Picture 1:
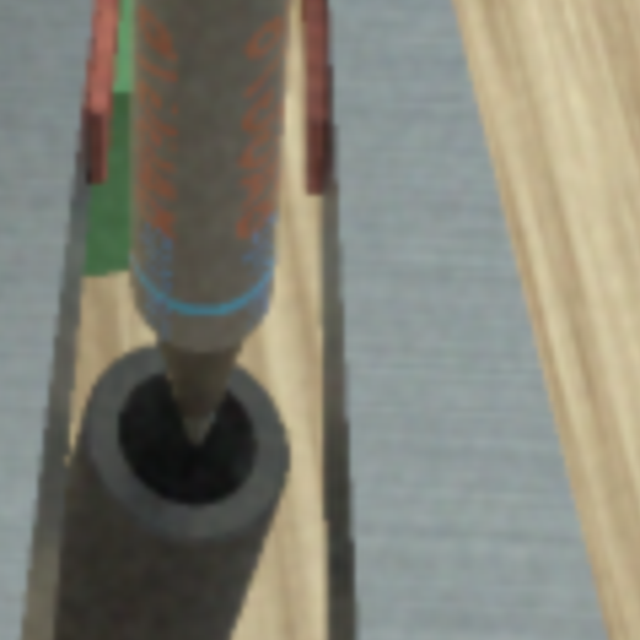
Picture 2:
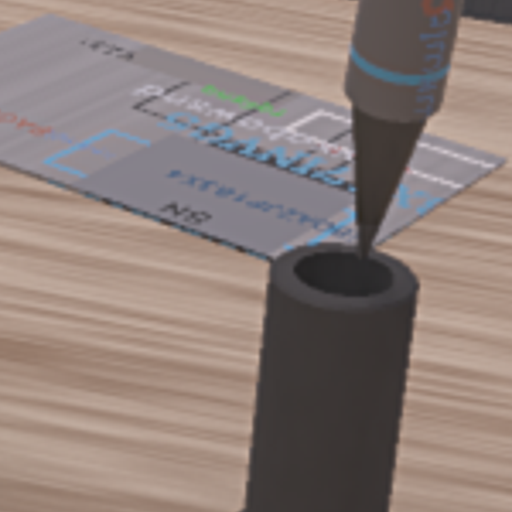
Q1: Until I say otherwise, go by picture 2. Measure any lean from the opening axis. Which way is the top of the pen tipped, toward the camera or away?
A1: toward
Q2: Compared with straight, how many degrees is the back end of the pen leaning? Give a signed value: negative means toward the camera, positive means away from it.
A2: -11°
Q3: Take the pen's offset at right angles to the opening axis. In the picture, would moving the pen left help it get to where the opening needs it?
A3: Yes
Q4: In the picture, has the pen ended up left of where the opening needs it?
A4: No
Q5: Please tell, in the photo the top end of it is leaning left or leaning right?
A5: right
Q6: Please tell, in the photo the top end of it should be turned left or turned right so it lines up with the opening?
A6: left
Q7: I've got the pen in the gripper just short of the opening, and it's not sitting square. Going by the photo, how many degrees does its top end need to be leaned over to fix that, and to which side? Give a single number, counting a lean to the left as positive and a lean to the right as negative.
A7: 3°
